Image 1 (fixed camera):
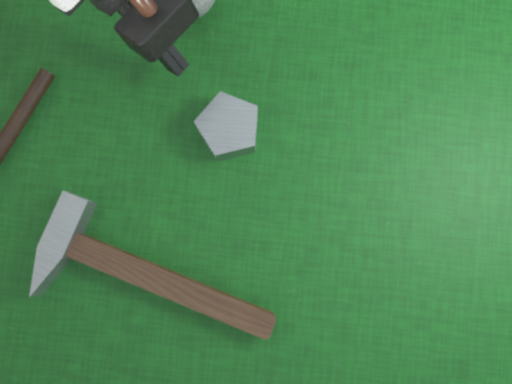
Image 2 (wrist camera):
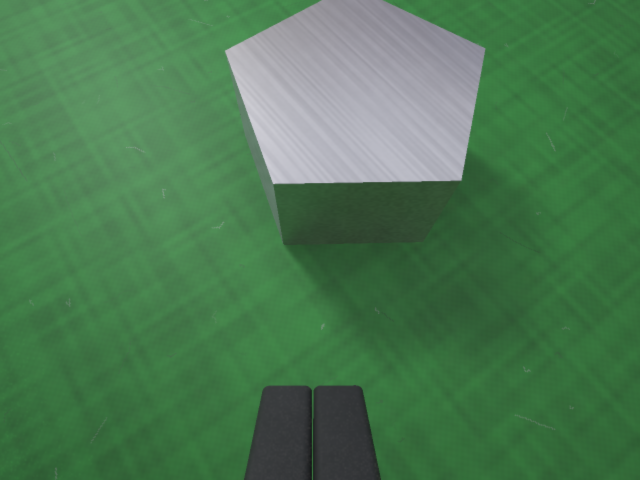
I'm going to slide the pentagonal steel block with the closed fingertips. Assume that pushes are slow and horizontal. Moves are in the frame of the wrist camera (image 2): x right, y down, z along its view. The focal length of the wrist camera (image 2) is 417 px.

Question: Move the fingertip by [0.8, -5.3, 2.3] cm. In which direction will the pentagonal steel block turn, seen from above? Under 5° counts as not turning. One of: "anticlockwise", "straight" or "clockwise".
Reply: straight
